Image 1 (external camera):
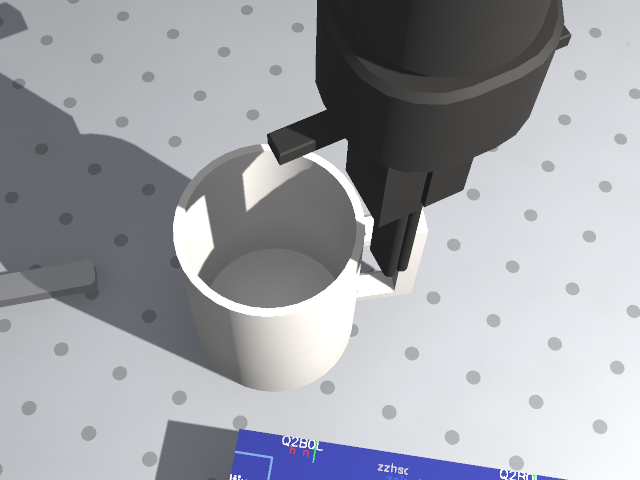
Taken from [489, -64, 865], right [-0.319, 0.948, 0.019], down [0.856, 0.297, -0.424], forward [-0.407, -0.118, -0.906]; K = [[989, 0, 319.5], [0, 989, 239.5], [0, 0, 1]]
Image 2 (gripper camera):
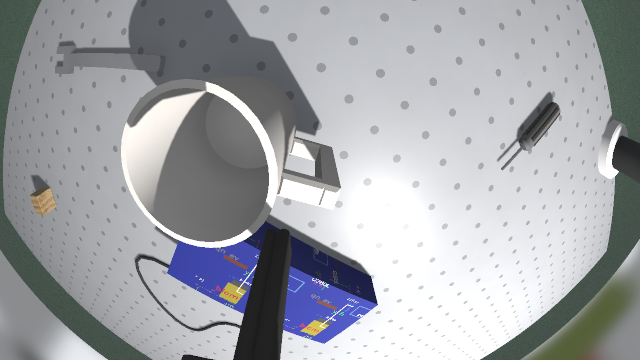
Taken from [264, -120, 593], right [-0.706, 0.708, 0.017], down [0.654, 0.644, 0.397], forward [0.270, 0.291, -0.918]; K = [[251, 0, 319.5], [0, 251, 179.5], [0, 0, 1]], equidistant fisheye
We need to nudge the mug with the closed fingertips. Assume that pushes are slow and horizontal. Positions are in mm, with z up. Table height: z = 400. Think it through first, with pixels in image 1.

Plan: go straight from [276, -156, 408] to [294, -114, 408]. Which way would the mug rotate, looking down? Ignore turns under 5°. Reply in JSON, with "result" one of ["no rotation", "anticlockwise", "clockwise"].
Center of mass: [286, 279]
Path: [266, 210] to [333, 263]
Looking along the push, its line passes 34 mm left of the center of mass.
Pushing on the left turns it clockwise.
Answer: {"result": "clockwise"}
